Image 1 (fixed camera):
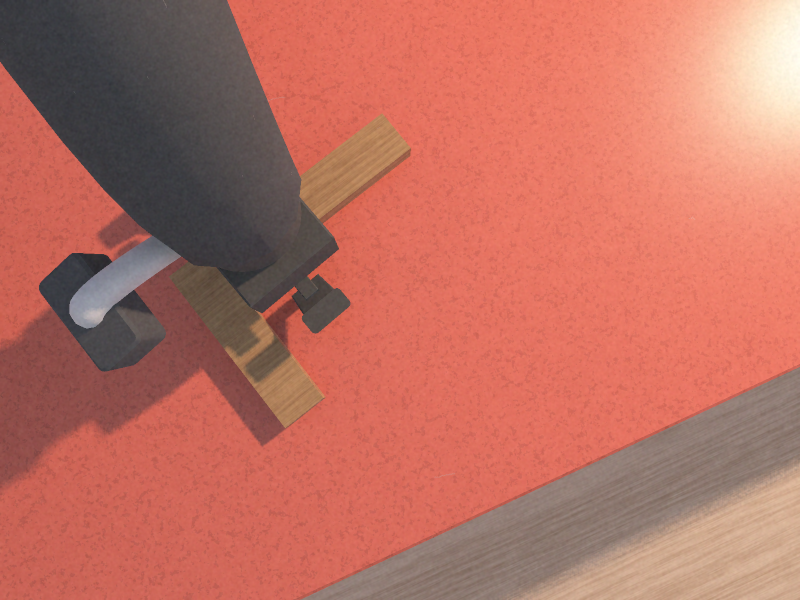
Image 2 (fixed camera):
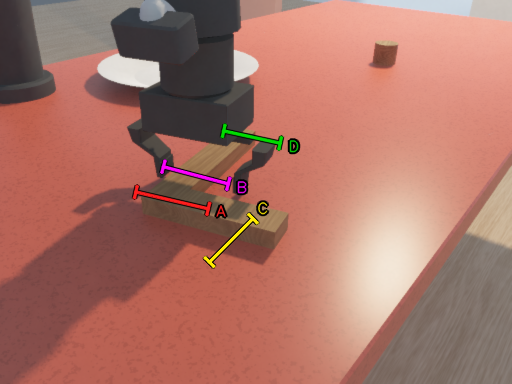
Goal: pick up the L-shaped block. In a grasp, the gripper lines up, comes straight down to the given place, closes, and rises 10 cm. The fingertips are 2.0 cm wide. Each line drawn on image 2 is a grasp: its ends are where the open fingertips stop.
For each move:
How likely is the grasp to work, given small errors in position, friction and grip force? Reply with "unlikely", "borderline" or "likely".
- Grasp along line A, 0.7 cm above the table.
unlikely
